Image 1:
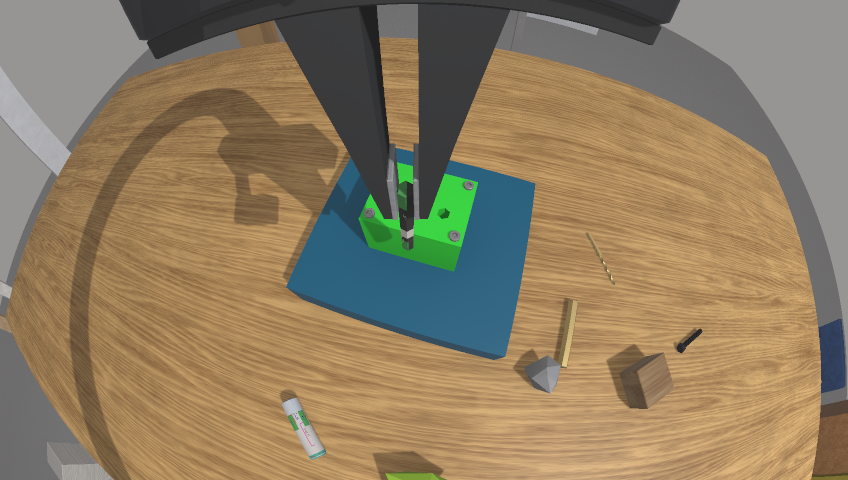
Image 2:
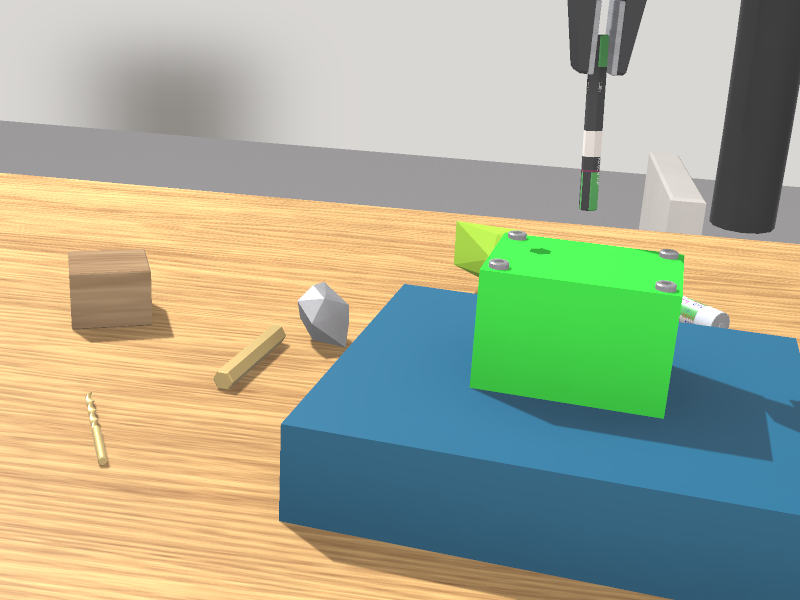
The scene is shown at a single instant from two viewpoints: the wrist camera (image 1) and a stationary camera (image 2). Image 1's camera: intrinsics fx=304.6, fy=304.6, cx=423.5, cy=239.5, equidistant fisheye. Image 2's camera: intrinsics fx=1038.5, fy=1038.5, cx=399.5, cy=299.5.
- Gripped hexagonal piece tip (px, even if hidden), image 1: [408, 245]
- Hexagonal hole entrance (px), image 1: [443, 213]
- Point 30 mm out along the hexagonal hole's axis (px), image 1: [447, 185]
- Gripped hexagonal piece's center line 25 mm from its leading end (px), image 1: [407, 228]
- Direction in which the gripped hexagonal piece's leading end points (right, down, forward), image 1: [-0.03, 0.34, 0.94]
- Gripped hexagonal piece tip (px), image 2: [587, 209]
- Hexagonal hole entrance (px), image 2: [540, 251]
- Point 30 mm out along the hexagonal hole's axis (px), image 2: [549, 168]
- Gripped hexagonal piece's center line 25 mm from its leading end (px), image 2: [592, 143]
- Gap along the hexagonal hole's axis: 9.4 mm
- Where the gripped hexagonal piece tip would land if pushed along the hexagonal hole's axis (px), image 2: [584, 233]
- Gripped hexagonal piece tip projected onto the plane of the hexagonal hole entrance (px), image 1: [408, 251]
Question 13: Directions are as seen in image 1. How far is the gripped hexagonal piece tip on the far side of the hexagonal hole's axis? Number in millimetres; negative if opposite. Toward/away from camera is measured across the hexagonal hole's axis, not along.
-27.0
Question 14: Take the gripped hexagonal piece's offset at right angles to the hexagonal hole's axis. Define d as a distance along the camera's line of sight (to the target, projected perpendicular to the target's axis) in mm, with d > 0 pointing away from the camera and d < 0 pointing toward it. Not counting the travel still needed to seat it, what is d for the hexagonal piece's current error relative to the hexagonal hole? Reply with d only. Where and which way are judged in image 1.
-27.0
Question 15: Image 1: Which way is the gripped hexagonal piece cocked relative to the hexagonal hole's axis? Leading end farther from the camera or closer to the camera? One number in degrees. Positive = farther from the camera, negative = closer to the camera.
6
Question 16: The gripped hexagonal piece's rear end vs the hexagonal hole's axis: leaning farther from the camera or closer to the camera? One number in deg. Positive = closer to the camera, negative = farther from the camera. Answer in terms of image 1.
6
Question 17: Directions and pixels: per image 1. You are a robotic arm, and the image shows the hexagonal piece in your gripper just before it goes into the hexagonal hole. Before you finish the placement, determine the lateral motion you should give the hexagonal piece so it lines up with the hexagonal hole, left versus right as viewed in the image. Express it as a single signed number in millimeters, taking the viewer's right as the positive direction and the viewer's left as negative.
+20.3 mm
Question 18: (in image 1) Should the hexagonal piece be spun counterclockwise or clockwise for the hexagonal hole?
Clockwise
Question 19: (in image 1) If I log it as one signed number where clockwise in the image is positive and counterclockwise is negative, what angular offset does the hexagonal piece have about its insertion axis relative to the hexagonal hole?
-17°
